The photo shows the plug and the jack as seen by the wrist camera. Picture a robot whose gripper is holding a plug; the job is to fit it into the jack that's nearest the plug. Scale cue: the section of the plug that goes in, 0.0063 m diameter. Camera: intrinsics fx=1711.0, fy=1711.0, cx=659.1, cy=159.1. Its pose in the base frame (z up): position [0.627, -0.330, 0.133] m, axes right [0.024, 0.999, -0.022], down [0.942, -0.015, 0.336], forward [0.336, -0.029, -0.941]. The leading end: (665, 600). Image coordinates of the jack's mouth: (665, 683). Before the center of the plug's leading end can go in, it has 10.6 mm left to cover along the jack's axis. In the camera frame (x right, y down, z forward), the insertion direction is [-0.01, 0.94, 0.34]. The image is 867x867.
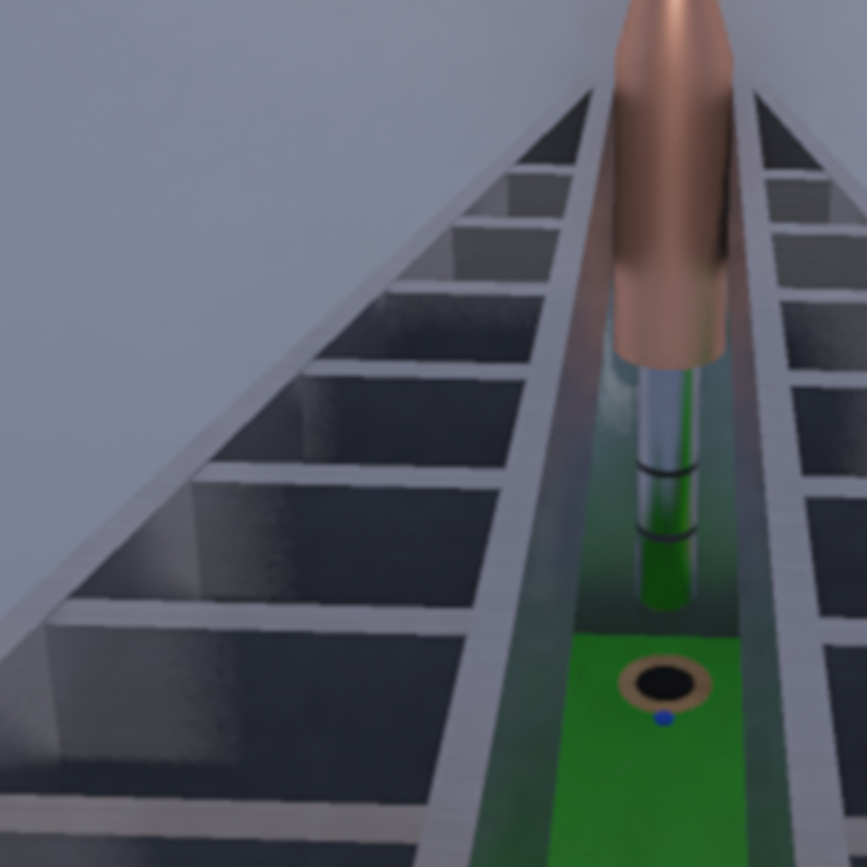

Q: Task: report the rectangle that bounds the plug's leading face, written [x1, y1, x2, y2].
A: [644, 588, 686, 612]

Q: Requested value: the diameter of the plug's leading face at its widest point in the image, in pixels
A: 41 px

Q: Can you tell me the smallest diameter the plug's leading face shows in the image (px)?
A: 24 px

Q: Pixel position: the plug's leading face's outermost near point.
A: (665, 612)

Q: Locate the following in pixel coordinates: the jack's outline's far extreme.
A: (665, 664)

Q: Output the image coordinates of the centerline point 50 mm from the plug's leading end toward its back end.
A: (672, 157)

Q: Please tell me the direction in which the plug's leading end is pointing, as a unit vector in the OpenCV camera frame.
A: [-0.01, 0.94, 0.34]

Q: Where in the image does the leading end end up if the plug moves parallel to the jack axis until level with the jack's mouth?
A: (664, 683)

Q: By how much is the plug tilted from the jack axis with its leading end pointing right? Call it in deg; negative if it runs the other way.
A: +0.1

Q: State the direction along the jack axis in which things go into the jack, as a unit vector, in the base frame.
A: [1.00, -0.04, 0.00]

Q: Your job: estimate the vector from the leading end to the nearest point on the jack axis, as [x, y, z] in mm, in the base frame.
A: [0.0, 0.1, 0.0]

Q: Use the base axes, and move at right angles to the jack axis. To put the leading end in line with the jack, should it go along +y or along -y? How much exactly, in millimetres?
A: +y, 0.1 mm

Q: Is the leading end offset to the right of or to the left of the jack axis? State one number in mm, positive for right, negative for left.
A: -0.1

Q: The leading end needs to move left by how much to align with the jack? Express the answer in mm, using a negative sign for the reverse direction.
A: -0.1

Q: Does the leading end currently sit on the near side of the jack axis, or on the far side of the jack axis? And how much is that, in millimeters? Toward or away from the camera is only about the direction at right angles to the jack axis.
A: 0.0 mm

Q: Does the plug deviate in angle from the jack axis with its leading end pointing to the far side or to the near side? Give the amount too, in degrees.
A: near side, 0.1°

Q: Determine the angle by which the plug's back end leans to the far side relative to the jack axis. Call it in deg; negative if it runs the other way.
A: +0.1

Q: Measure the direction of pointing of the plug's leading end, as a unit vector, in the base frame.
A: [1.00, -0.04, 0.00]

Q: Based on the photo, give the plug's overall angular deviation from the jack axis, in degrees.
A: 0.1°
